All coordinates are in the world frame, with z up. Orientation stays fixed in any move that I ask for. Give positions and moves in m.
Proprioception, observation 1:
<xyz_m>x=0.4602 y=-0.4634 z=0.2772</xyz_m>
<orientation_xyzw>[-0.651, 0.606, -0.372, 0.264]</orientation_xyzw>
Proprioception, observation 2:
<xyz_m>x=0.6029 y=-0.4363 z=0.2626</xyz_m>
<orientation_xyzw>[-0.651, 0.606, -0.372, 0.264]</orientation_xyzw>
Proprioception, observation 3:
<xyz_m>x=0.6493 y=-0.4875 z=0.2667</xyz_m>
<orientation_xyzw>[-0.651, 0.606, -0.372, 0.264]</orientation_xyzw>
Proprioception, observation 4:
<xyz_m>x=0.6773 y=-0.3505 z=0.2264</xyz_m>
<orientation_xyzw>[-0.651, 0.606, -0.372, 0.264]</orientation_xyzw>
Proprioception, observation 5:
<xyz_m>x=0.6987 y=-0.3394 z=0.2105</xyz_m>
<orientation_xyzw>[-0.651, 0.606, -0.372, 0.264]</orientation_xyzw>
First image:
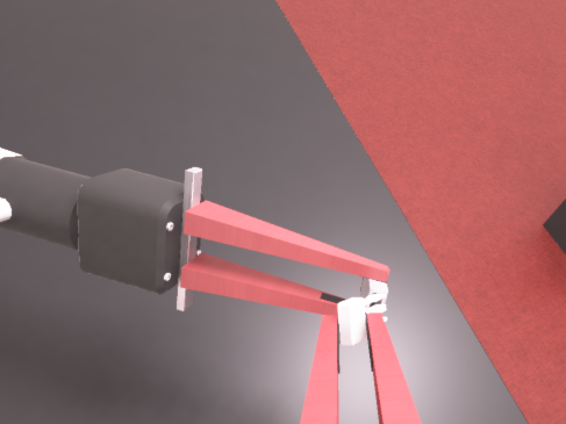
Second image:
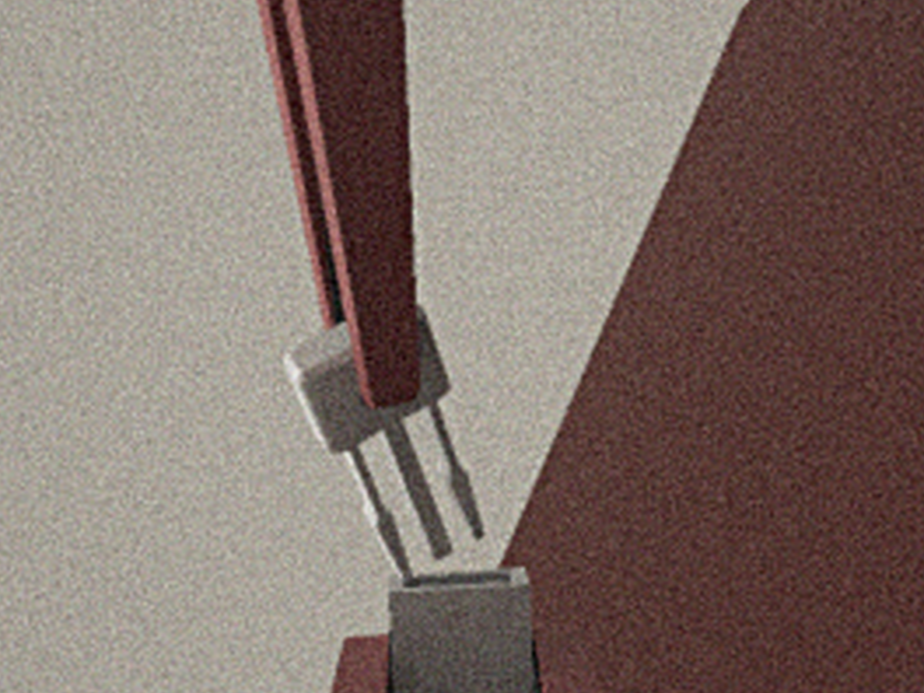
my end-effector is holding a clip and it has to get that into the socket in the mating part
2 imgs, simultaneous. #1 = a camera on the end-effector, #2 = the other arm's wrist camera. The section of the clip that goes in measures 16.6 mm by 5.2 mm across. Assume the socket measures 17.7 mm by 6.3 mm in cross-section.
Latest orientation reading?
[-0.651, 0.606, -0.372, 0.264]
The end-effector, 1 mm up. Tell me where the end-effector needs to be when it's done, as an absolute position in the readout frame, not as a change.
x=0.6987 y=-0.3394 z=0.2115
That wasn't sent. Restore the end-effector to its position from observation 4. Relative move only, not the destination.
x=-0.0214 y=-0.0111 z=0.0159
